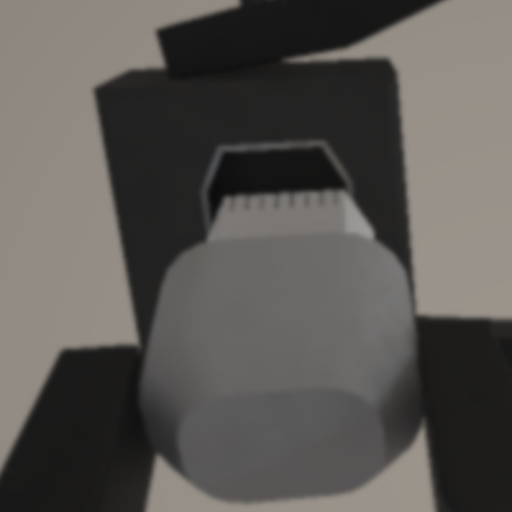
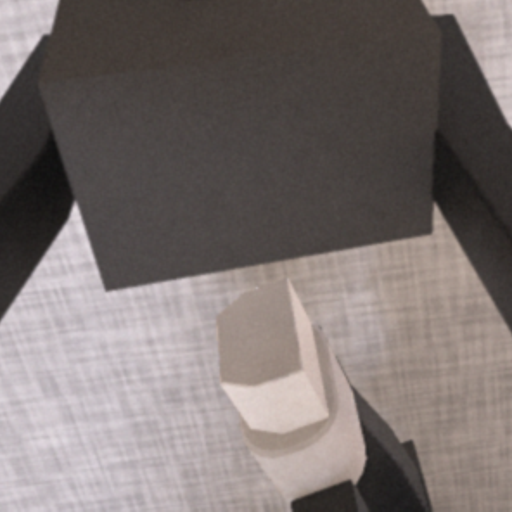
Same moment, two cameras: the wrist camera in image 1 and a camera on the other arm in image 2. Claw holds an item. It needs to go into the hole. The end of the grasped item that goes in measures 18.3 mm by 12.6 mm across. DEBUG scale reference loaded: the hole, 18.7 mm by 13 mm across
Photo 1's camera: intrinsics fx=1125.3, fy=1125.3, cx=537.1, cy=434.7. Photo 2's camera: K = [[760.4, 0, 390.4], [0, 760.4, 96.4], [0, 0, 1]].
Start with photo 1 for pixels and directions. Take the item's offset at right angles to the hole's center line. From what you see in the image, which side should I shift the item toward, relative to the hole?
The left
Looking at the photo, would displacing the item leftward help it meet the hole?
Yes
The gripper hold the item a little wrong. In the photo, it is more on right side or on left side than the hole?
Right side
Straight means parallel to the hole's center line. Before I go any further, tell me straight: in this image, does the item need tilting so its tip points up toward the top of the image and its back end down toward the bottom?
No
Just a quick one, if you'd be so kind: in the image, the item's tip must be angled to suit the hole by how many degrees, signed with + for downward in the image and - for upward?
+13°
